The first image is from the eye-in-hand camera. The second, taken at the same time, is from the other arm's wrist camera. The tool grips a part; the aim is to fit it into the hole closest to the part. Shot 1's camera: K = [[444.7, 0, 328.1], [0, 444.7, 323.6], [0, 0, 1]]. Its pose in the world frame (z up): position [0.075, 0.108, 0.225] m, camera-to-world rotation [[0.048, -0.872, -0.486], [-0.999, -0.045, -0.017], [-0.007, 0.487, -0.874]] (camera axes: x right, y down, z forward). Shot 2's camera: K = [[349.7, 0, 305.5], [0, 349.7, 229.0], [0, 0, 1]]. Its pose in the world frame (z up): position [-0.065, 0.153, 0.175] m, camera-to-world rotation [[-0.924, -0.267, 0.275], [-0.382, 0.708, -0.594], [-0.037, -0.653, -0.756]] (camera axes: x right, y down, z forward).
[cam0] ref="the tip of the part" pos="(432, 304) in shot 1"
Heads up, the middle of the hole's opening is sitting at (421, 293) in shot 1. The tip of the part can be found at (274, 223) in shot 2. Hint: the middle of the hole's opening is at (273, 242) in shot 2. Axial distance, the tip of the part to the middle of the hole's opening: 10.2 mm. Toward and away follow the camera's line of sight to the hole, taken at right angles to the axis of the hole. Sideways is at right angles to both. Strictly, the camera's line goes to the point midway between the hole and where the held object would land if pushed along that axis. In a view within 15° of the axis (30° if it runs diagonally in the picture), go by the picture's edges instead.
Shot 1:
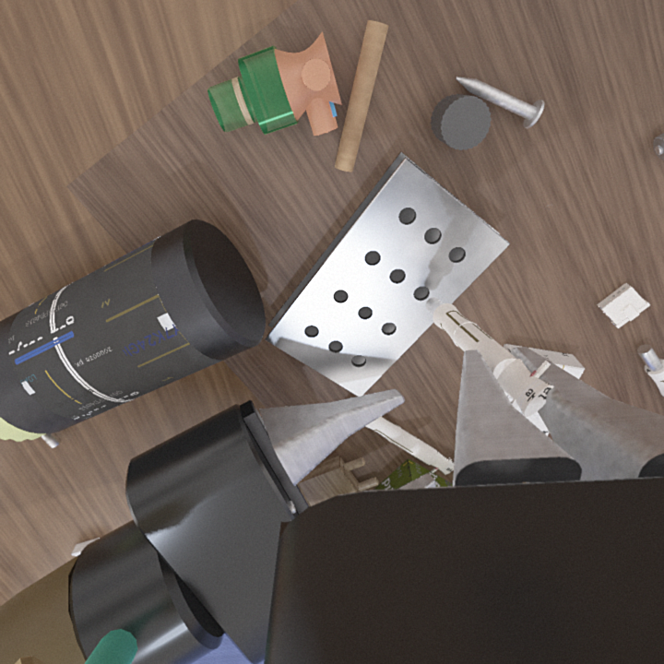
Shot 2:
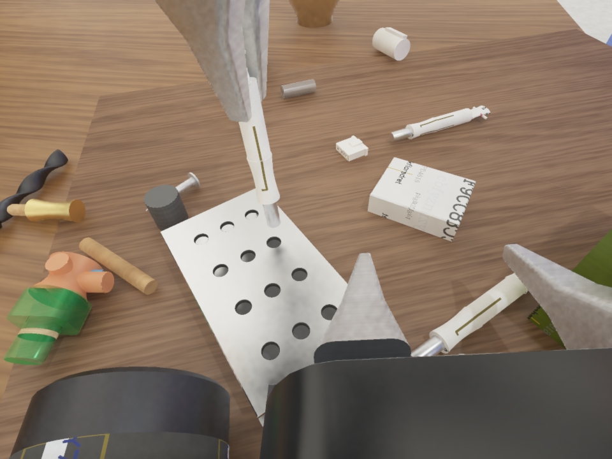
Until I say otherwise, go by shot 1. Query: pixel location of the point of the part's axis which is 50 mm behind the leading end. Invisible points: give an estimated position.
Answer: (487, 354)
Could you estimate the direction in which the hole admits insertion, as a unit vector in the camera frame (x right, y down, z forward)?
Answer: [0.01, -0.49, 0.87]
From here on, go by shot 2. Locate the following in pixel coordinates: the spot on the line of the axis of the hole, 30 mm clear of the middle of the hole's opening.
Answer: (266, 196)
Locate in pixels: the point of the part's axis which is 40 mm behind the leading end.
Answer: (256, 143)
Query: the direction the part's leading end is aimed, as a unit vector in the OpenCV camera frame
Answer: [0.12, 0.77, 0.62]
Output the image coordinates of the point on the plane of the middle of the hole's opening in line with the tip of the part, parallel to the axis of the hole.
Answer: (276, 237)
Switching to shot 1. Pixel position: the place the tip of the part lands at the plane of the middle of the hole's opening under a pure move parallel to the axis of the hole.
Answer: (428, 293)
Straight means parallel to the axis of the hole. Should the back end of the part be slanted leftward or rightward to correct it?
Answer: It should be slanted leftward.
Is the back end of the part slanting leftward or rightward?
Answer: It slants rightward.
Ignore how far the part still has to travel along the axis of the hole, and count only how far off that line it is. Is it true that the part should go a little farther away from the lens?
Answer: No
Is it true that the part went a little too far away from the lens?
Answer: Yes
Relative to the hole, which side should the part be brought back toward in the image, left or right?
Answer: Left
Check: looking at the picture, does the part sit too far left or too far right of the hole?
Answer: Too far right
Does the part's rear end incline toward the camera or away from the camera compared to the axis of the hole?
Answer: toward
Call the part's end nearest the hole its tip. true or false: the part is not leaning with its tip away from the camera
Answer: false
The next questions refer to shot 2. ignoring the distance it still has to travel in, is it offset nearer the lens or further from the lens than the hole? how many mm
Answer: further from the lens, 2.5 mm
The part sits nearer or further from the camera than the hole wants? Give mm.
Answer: Further, 2.5 mm.
